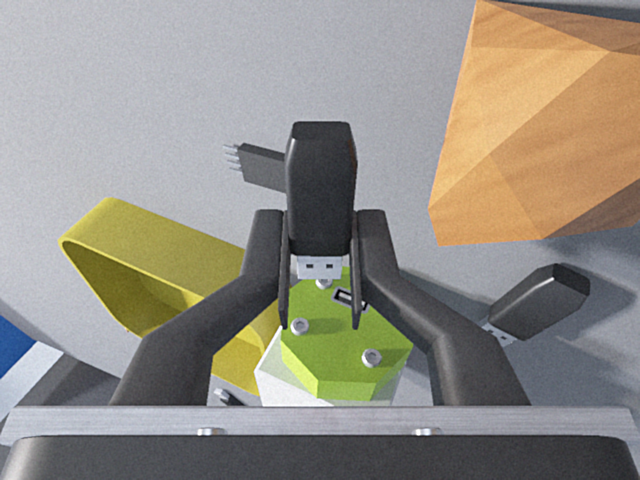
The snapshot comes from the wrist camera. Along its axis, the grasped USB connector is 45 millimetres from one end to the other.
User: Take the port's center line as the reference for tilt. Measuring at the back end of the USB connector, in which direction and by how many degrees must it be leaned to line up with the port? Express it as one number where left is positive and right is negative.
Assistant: -1.7°

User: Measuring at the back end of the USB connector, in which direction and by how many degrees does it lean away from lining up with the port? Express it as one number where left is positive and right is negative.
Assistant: +1.7°

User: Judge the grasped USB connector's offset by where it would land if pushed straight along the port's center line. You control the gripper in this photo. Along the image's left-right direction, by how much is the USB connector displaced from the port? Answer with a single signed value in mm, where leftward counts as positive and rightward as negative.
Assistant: +11.1 mm

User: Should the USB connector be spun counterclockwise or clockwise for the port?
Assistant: Clockwise

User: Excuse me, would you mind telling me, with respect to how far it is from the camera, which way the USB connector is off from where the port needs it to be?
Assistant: Too near the camera

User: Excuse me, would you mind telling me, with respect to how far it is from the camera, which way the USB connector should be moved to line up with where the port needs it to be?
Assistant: Farther from the camera

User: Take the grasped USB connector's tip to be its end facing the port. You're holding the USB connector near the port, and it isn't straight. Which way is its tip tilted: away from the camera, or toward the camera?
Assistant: toward

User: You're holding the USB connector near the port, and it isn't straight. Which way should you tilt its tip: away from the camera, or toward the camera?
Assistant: away

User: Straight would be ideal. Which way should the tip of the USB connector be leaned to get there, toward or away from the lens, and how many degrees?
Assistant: Away from the lens, 4.2°
